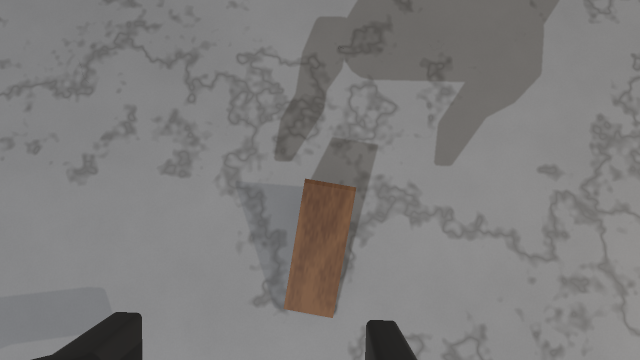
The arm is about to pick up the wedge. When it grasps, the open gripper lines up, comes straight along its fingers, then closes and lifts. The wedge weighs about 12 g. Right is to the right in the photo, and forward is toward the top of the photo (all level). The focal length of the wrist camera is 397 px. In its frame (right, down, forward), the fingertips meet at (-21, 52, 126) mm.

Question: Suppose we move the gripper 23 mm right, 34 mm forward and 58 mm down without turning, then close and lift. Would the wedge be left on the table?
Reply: Yes.

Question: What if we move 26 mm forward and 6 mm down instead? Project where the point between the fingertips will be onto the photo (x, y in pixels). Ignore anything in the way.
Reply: (258, 261)

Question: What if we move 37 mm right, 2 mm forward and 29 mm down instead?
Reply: (360, 325)

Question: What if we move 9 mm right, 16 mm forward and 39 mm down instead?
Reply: (291, 286)

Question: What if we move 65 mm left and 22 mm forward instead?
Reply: (57, 272)

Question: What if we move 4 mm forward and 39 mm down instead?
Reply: (269, 313)

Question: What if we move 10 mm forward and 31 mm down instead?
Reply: (267, 301)

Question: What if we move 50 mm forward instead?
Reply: (258, 189)

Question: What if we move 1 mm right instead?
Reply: (257, 344)
